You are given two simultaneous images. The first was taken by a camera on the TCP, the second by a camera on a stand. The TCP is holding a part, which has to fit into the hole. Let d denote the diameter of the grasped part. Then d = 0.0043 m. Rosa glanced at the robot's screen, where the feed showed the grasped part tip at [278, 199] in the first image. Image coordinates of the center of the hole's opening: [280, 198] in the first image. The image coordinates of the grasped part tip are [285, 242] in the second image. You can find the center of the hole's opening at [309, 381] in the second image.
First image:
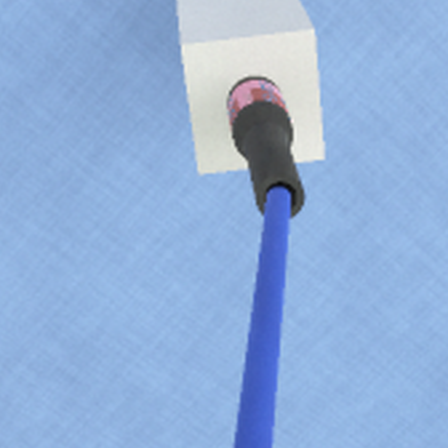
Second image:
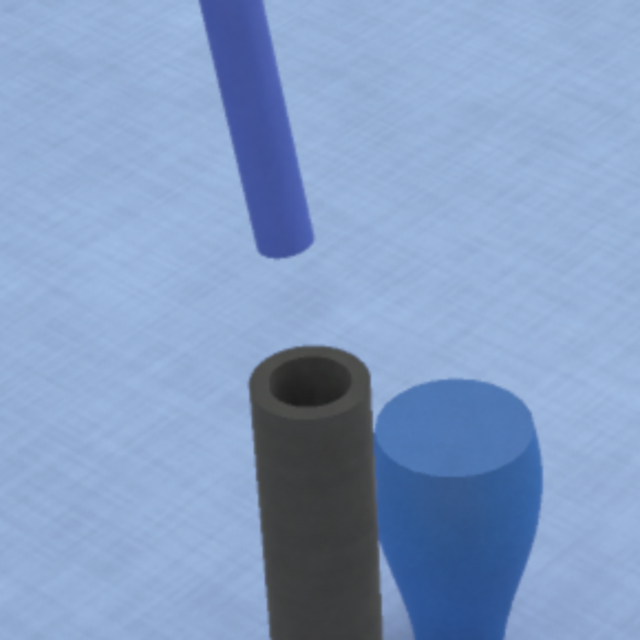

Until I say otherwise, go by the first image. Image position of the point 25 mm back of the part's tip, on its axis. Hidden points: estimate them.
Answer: [273, 253]
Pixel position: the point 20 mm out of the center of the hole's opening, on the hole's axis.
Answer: [291, 240]
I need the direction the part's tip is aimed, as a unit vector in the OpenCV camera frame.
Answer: [0.02, -0.50, 0.86]
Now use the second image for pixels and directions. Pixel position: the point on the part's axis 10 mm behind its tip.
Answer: [258, 123]
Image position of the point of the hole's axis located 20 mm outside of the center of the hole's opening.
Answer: [294, 150]
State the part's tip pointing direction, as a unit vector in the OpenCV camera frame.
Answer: [0.17, 0.77, 0.62]
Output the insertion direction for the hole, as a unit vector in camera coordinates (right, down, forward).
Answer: [0.04, 0.76, 0.65]
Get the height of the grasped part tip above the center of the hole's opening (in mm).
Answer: 10 mm
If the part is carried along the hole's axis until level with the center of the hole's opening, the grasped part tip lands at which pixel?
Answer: [293, 353]
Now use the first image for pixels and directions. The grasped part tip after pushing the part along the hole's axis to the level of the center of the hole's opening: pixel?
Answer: [273, 179]
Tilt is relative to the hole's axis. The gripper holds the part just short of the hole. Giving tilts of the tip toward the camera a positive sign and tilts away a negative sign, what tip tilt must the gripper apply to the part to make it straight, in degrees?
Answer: +3.4°
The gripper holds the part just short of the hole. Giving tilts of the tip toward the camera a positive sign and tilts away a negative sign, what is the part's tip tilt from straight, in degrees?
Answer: -3.4°
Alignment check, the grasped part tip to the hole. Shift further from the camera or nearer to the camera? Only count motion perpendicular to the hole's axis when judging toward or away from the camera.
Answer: further
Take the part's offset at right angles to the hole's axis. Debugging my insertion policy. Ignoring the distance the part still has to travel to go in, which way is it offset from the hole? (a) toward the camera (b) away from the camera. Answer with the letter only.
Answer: a
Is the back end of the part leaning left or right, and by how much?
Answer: Left, 6.9°
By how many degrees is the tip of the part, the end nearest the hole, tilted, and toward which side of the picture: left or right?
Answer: 6.9° to the right
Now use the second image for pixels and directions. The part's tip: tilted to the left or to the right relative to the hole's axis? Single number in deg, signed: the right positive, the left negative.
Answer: 7.4
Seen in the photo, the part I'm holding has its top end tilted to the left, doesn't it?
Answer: Yes
